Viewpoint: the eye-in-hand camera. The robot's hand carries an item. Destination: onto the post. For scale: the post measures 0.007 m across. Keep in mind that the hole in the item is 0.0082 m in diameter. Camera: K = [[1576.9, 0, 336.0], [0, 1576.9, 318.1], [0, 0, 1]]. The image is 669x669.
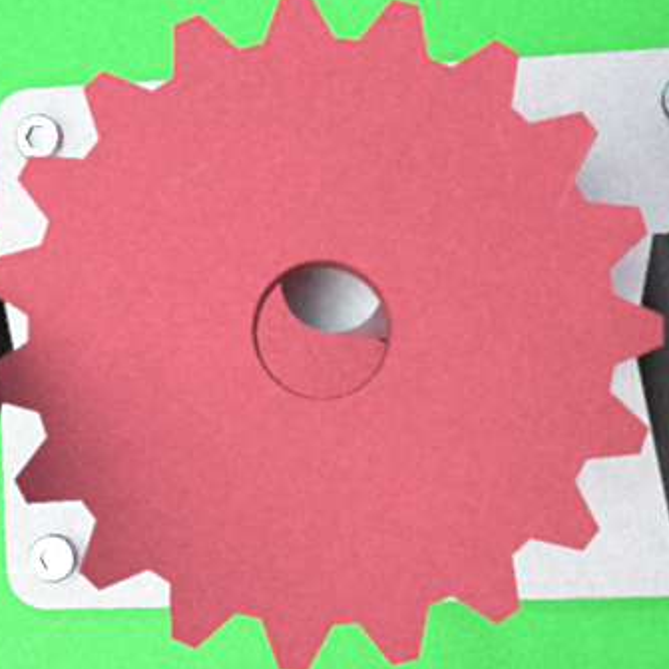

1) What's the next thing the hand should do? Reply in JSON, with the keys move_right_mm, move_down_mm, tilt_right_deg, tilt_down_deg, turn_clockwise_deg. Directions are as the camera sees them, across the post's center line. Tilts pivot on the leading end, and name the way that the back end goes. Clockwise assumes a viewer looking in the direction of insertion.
{"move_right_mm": 0.1, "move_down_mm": -3.6, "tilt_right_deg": -8, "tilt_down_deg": 1, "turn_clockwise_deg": 0}

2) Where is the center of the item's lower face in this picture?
[322, 332]

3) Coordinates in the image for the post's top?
[332, 280]

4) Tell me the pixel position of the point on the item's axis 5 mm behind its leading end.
[322, 330]

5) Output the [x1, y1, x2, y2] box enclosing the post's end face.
[280, 227, 384, 332]

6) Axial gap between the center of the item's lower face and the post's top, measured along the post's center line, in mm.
Hard to tell from nearly end-on: probably 0 to 8 mm. A look from the side would settle it.

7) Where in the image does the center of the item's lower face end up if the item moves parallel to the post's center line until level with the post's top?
[331, 333]

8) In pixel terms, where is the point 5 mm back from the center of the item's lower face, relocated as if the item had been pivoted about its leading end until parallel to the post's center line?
[310, 331]

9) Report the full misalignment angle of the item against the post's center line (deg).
8°
